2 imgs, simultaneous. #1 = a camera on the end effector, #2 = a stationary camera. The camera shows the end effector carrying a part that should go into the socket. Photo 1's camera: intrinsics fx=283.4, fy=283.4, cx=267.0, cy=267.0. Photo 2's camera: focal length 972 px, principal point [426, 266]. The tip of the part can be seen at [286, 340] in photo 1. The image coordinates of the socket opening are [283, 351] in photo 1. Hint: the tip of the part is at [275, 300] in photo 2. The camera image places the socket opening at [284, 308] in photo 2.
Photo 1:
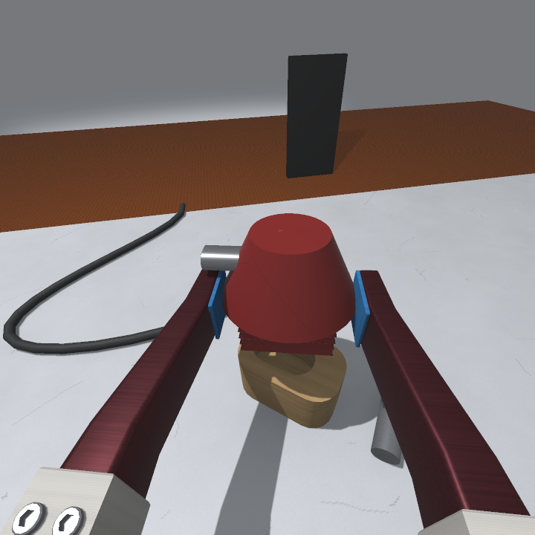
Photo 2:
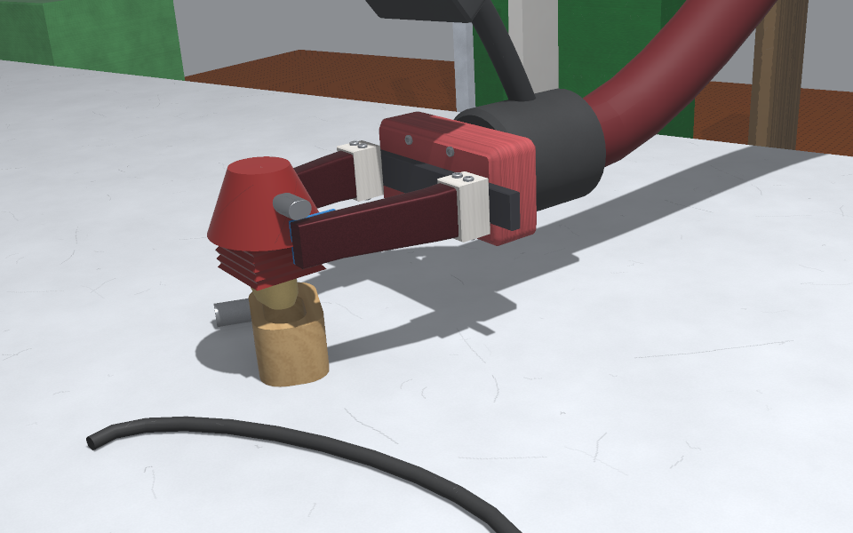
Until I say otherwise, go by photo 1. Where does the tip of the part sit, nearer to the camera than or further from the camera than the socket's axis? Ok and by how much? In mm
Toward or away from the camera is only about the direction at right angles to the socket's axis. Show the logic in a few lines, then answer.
Photo 1: leading end at [286, 340], socket at [283, 351]
Photo 2: leading end at [275, 300], socket at [284, 308]
Let g be the gap along the axis, d the offset away from photo 1's camera, and s the offset to the right in photo 1
s ≈ 1.6 mm
In photo 1 it looks 5.1 mm out along the axis: 0.55 g + 0.83 d - 0.01 s = 5.1
In photo 2 it looks 4.3 mm out along the axis: 0.92 g - 0.19 d + 0.35 s = 4.3
Solving: g = 4.7 mm, d = 3.1 mm
Final answer: Further, 3.1 mm
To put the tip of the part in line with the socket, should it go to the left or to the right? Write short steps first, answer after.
Leading end at [286, 340], socket at [283, 351]
Gap along the axis ≈ 4.7 mm
Pushed straight in, it lands at [286, 346]
Its miss has a component of 3.1 px to the right
Scale that way ≈ 1.95 px/mm
Offset = 3.1 / 1.95 = 1.6 mm
Final answer: Left
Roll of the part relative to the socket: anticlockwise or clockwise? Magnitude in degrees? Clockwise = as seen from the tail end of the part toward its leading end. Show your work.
Across its leading end, its midline runs from [264, 339] to [309, 342]
Matched to the socket, that would run from [266, 332] to [307, 350]
So it's rolled about 24° anticlockwise
Final answer: Anticlockwise, 24°
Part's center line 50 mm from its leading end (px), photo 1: [289, 265]
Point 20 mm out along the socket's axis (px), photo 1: [283, 326]
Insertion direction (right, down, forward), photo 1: [0.03, 0.76, 0.64]
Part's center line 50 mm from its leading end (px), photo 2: [262, 198]
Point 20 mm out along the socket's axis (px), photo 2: [279, 269]
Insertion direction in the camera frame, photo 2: [0.06, 0.93, 0.37]
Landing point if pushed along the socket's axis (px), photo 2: [276, 309]
